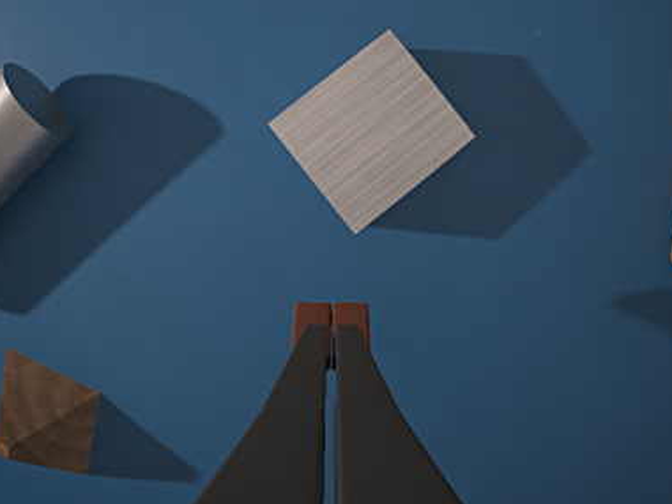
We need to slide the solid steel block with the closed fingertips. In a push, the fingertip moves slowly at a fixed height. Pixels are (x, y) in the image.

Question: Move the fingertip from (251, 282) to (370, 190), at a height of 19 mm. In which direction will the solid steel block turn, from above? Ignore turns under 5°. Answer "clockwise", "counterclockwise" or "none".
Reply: counterclockwise

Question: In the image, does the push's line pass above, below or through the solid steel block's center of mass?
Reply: Below it

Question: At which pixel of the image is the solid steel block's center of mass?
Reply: (370, 132)

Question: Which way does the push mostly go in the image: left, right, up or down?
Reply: right
